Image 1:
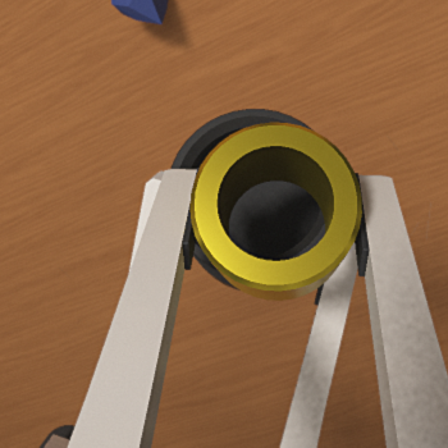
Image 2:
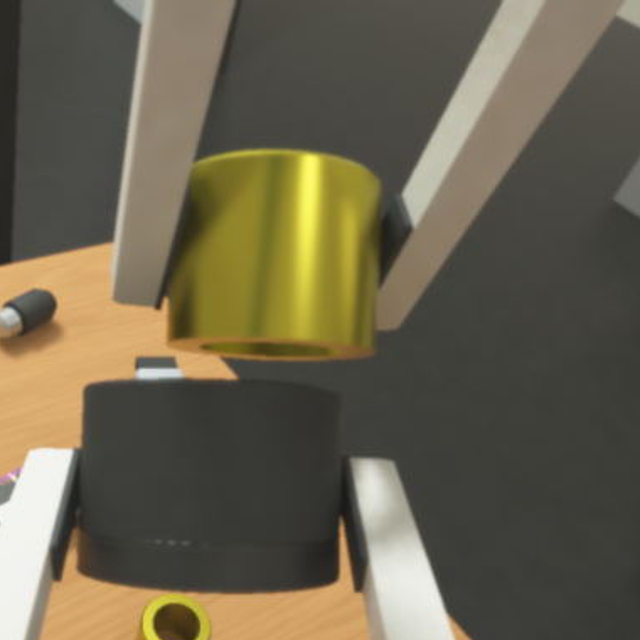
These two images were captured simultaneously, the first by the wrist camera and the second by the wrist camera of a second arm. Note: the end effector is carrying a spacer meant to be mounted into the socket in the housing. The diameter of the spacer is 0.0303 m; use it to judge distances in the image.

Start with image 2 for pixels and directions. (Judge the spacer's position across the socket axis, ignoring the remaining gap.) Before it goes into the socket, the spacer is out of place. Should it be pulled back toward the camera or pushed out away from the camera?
Pushed out

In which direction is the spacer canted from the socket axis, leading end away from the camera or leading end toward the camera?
away

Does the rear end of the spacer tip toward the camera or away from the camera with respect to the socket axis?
toward

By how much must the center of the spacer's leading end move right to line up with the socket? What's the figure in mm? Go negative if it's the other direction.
-8.4

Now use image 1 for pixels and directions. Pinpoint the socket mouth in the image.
(253, 188)

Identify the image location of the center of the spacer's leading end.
(276, 227)

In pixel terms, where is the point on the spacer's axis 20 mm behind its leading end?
(275, 207)

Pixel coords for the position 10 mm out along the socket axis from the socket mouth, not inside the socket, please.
(250, 174)

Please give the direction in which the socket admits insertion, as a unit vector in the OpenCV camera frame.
[0.05, 0.36, 0.93]

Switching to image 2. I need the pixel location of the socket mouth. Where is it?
(212, 390)

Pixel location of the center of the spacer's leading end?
(268, 350)

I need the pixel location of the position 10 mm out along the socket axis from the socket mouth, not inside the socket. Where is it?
(214, 327)

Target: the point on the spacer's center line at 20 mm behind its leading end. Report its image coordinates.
(275, 214)

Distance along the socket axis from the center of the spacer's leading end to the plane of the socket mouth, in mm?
5.4 mm

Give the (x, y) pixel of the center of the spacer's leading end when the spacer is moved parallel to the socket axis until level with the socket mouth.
(267, 387)

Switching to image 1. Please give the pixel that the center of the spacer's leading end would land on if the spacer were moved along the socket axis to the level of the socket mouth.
(277, 232)

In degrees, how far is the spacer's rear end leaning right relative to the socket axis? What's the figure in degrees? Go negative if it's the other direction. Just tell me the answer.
1
